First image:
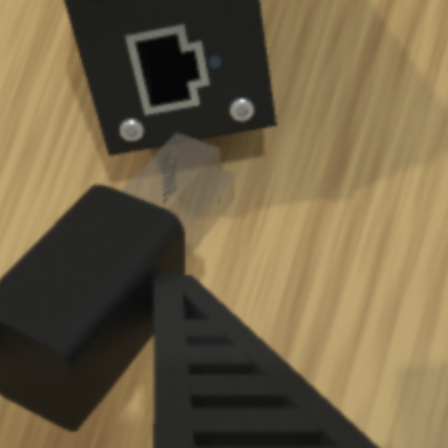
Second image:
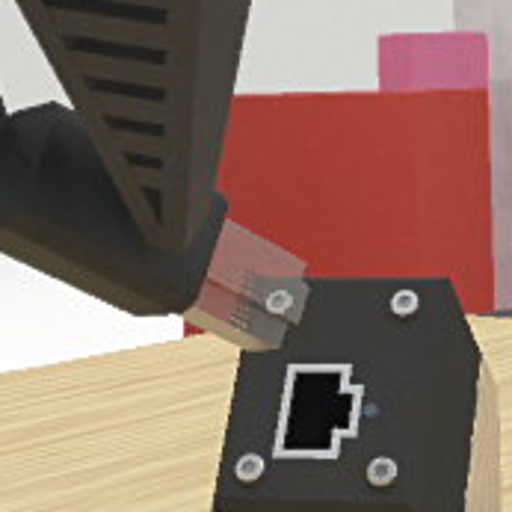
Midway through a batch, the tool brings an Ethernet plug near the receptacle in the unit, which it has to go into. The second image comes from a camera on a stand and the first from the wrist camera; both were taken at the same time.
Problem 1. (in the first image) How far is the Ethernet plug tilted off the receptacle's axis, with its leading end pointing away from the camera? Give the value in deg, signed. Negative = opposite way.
-5.6
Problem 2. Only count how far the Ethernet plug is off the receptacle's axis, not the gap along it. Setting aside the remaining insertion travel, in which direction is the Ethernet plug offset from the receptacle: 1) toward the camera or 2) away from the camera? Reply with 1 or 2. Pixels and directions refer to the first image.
1
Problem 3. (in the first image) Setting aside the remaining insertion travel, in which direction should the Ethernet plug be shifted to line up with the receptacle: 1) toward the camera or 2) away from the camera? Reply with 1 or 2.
2
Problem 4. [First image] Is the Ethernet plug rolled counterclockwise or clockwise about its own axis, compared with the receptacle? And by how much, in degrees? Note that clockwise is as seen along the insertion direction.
clockwise, 12.5°
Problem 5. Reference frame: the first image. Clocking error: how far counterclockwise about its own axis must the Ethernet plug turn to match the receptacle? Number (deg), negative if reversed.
12.5
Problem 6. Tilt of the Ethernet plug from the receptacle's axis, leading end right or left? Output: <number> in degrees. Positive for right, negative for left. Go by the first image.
31.5
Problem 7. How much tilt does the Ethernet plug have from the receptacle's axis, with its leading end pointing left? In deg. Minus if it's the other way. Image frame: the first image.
-31.5
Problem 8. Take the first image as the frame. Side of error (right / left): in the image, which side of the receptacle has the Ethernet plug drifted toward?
Right
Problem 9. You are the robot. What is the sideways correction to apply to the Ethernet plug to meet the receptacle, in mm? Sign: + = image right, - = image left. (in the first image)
-4.6 mm
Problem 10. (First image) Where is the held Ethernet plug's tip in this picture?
[198, 173]
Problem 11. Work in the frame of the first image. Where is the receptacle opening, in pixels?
[163, 71]
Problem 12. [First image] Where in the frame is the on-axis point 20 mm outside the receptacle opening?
[164, 134]
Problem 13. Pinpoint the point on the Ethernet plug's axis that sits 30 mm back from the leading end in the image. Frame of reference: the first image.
[71, 320]
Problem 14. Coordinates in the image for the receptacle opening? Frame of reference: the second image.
[312, 410]
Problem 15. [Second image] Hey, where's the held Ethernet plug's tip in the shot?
[278, 307]
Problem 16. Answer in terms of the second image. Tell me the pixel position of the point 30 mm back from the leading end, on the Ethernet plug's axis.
[76, 202]
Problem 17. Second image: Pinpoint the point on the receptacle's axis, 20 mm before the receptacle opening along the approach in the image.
[270, 348]
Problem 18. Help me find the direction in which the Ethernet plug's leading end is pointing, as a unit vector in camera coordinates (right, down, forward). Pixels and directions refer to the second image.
[0.68, 0.41, 0.61]
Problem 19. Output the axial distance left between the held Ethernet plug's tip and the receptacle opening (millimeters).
31.7 mm
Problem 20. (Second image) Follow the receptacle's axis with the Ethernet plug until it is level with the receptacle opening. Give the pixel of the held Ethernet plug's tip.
[344, 410]
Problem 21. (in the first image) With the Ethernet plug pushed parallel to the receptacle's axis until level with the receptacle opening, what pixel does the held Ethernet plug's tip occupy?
[191, 66]
